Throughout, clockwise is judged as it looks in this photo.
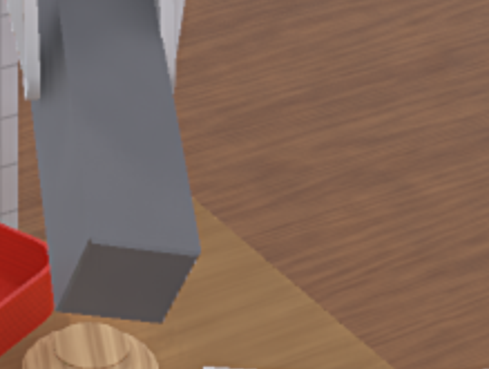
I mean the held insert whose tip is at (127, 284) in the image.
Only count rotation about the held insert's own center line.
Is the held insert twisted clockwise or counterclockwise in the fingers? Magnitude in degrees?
clockwise, 14°

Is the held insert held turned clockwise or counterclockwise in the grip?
clockwise
